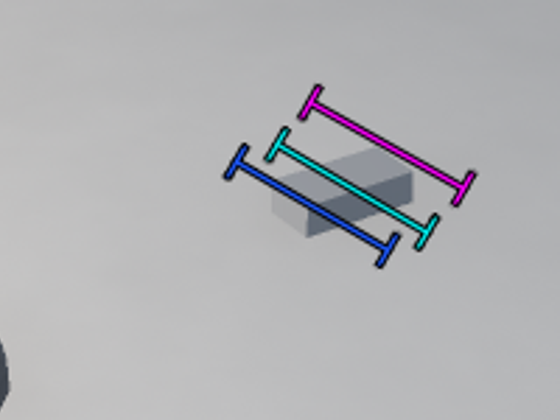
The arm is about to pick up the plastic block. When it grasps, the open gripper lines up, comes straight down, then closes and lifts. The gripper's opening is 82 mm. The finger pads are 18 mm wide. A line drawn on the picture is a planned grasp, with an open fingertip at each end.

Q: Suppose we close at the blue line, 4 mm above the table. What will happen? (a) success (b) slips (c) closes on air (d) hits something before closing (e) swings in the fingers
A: a
